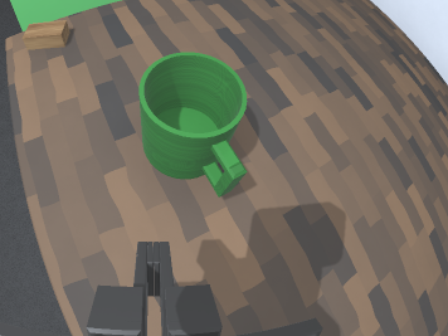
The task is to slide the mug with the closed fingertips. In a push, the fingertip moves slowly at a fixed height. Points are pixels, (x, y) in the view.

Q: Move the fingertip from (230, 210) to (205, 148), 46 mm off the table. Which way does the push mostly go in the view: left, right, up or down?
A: up

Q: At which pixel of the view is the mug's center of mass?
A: (190, 128)

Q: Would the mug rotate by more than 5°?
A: No.
